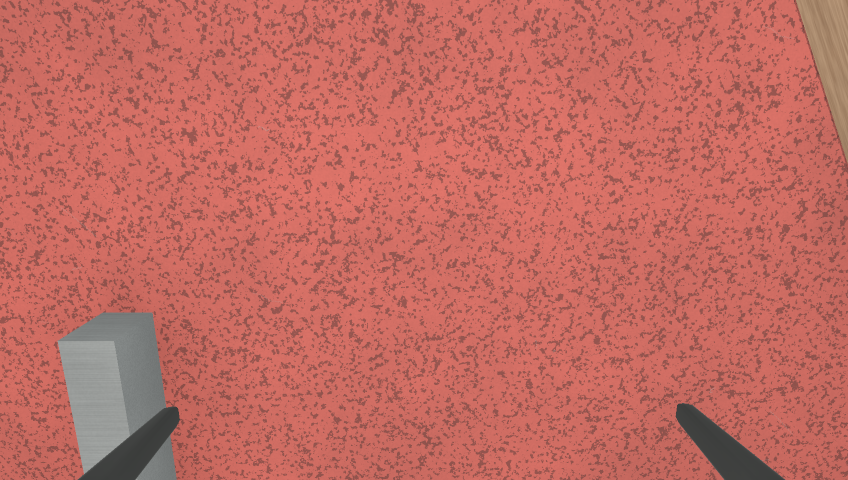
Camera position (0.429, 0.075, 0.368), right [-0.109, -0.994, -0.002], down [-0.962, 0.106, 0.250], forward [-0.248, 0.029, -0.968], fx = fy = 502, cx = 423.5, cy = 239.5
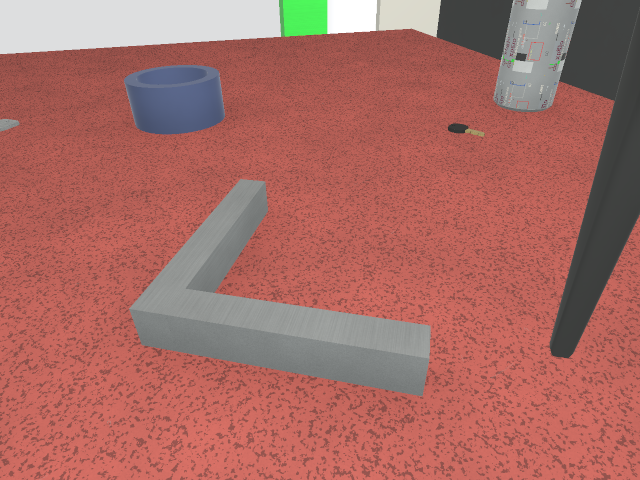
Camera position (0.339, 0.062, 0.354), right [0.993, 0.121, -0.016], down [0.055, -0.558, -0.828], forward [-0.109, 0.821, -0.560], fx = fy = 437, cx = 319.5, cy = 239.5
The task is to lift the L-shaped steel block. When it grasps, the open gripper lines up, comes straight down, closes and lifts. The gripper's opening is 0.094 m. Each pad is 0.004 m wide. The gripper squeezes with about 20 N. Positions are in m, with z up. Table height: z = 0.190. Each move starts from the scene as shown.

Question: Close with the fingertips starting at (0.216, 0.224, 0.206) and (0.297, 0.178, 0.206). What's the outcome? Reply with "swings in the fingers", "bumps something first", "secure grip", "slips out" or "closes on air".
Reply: slips out

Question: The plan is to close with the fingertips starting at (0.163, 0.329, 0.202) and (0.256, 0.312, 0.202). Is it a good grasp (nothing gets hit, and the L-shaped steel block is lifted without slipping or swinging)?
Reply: No

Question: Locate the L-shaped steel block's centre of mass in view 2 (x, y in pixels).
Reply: (247, 284)
